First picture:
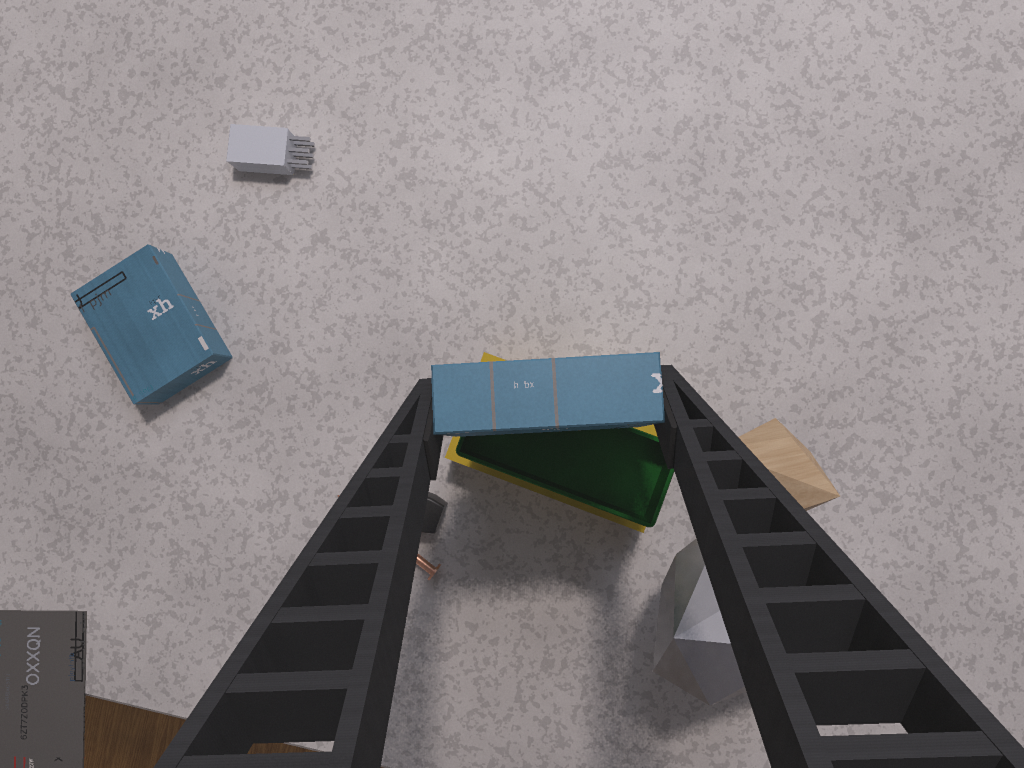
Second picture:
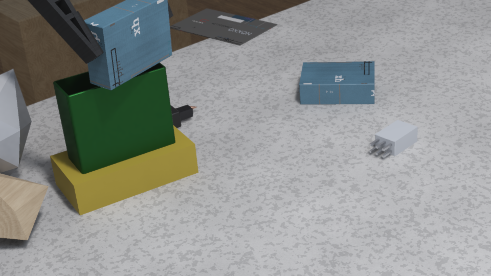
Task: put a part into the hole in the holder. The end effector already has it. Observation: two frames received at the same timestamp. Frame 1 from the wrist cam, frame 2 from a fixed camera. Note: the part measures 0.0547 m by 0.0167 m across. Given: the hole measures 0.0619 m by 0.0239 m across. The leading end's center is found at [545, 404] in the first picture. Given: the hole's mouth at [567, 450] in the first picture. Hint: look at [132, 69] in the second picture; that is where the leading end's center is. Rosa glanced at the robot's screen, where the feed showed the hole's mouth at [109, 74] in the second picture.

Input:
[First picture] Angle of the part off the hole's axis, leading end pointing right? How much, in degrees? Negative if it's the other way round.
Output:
0

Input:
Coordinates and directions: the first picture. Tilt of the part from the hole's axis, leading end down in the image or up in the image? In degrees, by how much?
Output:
Down, 3°

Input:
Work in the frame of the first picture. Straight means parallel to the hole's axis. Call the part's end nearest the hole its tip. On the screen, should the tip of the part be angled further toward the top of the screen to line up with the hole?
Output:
Yes

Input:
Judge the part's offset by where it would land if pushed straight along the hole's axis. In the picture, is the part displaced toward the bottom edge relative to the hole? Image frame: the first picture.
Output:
No

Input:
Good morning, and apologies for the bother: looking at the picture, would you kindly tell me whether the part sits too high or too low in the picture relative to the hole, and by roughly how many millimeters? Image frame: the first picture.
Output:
Too high, by 14.0 mm

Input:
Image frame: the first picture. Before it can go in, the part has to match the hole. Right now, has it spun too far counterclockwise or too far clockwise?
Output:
counterclockwise
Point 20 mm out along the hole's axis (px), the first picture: [570, 455]
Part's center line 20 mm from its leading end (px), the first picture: [545, 399]
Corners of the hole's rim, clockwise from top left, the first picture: [486, 378], [677, 449], [650, 523], [459, 451]
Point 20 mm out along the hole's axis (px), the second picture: [104, 44]
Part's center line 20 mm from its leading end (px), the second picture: [129, 39]
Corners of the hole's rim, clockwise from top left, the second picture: [54, 81], [147, 54], [163, 66], [68, 95]
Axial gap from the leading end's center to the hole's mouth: 3.9 mm
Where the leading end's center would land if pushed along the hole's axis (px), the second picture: [133, 75]
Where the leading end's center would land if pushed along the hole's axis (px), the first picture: [545, 404]
